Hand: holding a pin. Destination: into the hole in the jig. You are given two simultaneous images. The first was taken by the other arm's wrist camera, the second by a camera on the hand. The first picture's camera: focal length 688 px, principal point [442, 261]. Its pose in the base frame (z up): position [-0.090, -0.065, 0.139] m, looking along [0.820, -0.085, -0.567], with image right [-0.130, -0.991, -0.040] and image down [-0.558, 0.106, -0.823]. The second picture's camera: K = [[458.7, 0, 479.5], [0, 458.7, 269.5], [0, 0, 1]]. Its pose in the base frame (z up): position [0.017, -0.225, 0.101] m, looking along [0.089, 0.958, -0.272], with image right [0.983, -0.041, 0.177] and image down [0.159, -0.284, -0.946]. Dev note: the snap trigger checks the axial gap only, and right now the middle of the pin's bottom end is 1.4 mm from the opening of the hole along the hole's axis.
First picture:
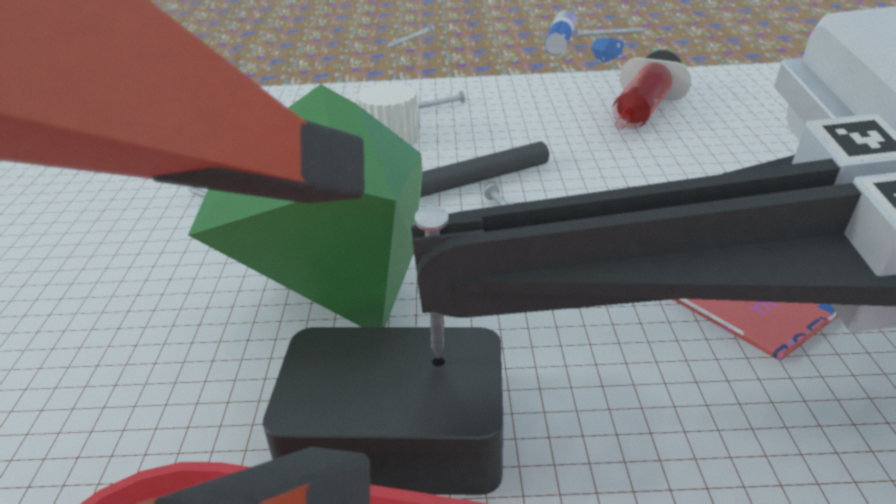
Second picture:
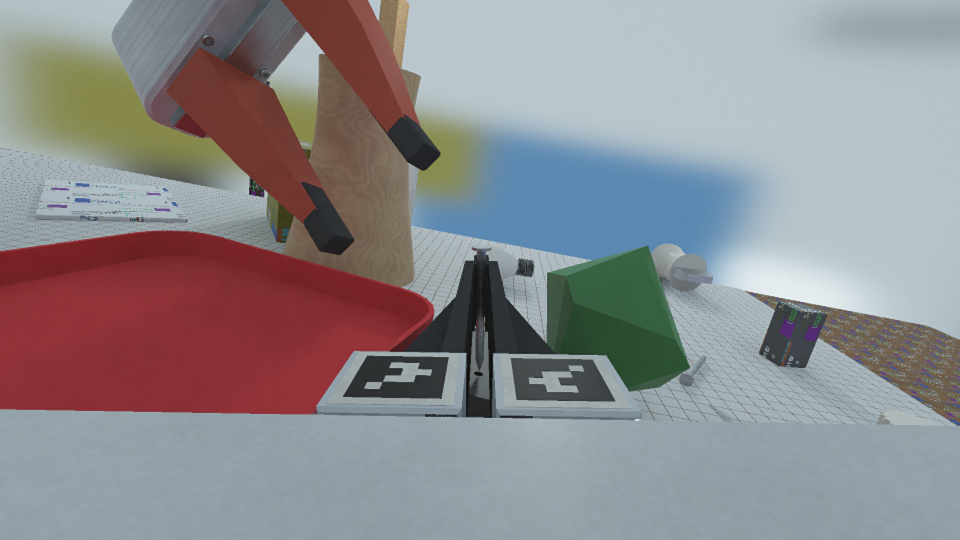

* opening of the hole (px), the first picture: [438, 361]
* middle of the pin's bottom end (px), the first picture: [438, 357]
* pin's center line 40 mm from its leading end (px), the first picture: [432, 238]
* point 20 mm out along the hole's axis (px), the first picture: [434, 298]
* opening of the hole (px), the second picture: [478, 373]
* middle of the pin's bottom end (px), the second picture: [479, 370]
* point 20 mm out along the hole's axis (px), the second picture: [488, 323]
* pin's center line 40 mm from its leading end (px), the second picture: [481, 264]
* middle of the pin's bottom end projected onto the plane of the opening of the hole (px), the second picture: [478, 373]
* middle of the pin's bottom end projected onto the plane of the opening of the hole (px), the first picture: [438, 361]
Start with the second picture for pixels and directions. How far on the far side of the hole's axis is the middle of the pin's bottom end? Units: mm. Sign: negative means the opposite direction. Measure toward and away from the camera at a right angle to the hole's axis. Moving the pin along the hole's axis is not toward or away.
0
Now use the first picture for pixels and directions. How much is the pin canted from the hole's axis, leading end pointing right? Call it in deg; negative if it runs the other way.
-0.3
